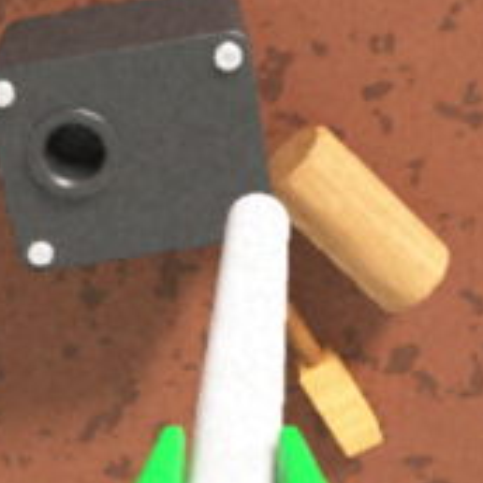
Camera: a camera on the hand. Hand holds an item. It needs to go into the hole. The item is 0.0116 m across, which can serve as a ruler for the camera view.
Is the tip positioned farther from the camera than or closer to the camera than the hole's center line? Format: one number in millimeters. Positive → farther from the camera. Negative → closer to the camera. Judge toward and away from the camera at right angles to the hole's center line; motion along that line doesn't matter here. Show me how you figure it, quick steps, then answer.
Tip at (257, 222), hole at (73, 155)
Gap along the axis ≈ 45.6 mm
Pushed straight in, it lands at (242, 140)
Its miss has a component of 17.5 px closer to the camera
Scale that way ≈ 4.07 px/mm
Offset = 17.5 / 4.07 = 4.3 mm
So: -4.3
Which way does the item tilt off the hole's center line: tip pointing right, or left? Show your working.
Tip at (257, 222)
50 mm back along its center line: (245, 352)
If it were straight, that would be at (281, 357)
The difference has a component of 36.7 px left
At about 6.52 px/mm, that's 36.7 / 6.52 = 5.6 mm
Its rear end leans asin(5.6 / 50) = 6° that way, so its tip points right
So: Right
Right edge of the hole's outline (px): (104, 155)
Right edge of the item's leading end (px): (287, 224)
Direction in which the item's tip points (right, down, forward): [0.09, -0.39, 0.92]
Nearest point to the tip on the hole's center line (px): (56, 239)
